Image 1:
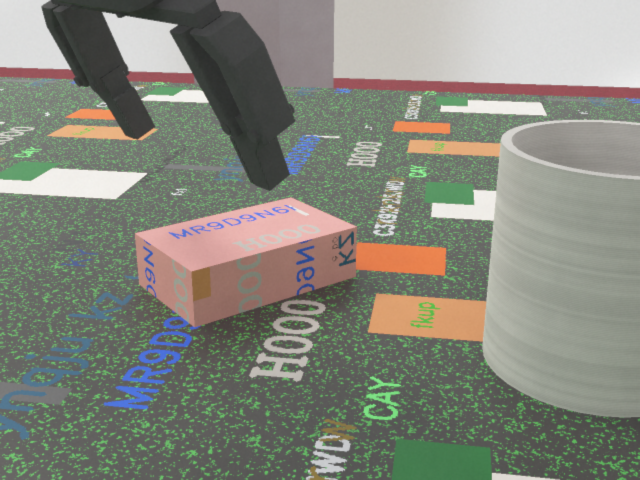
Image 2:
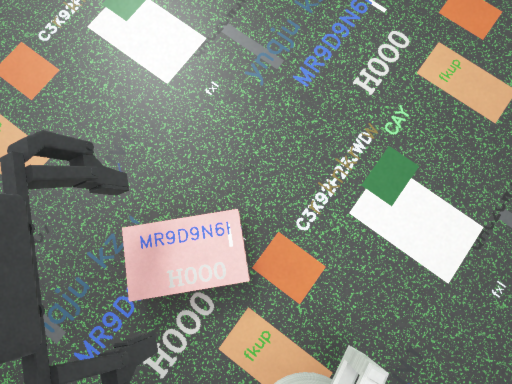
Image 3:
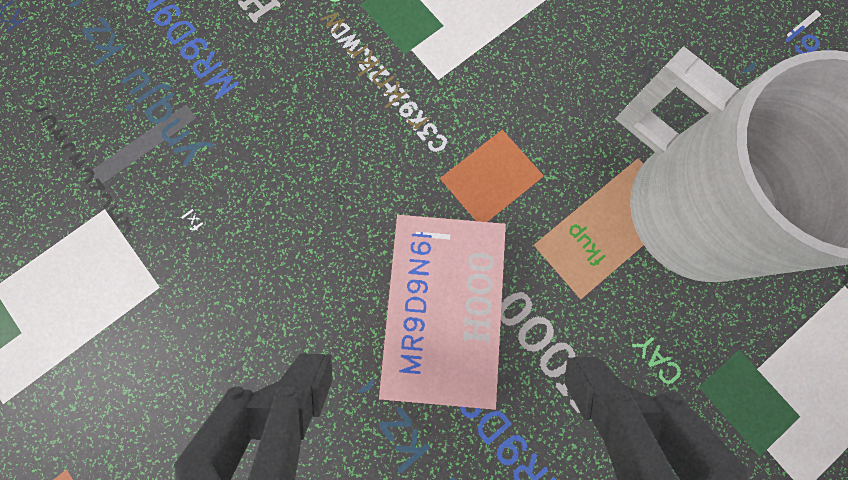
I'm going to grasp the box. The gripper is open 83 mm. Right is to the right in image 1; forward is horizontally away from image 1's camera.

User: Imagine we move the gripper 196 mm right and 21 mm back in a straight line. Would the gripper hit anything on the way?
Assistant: Yes.
